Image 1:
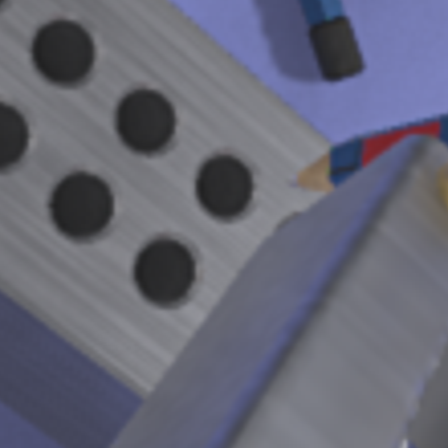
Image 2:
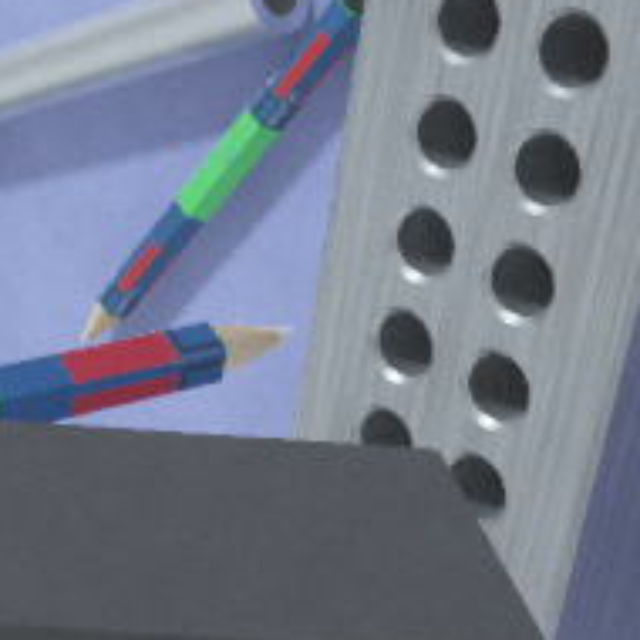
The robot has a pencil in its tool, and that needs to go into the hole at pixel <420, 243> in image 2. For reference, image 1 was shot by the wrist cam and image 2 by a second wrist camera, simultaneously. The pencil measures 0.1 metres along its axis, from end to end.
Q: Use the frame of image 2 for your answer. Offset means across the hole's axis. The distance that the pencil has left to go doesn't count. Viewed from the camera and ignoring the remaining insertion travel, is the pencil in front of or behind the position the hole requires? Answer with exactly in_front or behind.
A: in_front
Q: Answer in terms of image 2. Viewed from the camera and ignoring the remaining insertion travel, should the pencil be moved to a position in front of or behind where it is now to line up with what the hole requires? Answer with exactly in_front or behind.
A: behind
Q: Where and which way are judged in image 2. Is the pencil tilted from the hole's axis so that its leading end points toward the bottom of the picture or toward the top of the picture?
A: Down
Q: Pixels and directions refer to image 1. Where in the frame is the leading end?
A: (289, 182)
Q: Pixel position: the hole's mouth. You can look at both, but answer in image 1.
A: (228, 185)
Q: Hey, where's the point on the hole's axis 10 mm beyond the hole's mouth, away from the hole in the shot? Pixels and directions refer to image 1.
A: (265, 176)
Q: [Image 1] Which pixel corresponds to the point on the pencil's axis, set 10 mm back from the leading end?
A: (338, 172)
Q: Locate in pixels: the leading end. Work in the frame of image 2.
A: (294, 332)
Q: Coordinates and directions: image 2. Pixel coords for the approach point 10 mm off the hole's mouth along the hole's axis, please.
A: (362, 260)
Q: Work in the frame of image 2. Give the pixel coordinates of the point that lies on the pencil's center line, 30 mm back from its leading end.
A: (74, 382)
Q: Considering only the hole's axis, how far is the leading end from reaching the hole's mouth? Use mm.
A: 26.7 mm
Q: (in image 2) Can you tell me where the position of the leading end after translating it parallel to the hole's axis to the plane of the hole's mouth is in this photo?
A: (455, 283)
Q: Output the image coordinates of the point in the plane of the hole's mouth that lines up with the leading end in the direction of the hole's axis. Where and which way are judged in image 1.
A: (186, 206)
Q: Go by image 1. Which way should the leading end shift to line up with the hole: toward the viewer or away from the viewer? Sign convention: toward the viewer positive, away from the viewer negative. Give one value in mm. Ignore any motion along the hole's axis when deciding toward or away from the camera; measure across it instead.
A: -6.0
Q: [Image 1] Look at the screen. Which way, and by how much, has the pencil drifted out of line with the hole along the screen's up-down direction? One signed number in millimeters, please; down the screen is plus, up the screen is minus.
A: +1.4 mm
